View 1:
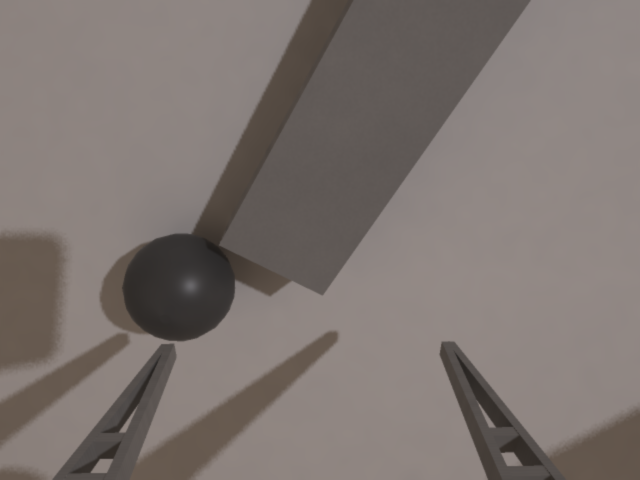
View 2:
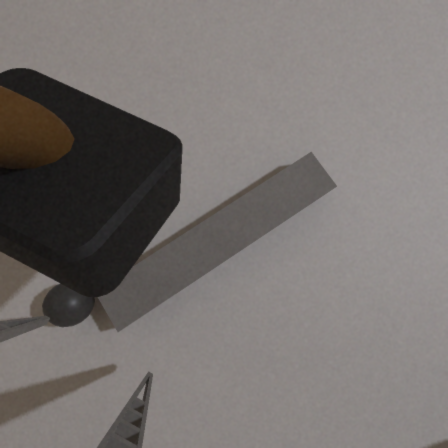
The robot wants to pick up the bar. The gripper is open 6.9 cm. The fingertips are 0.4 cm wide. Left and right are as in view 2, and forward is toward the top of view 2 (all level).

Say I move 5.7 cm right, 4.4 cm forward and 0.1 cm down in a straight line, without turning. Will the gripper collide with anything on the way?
No
